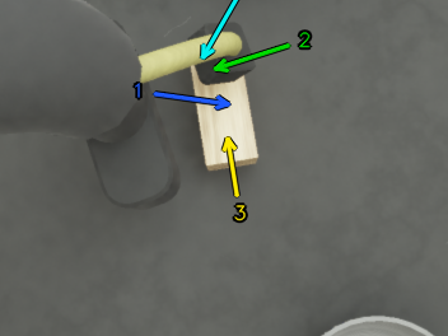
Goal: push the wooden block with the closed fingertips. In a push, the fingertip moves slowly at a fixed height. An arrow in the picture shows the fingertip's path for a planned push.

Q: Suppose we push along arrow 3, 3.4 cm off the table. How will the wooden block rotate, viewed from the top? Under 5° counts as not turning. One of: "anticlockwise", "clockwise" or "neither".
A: neither
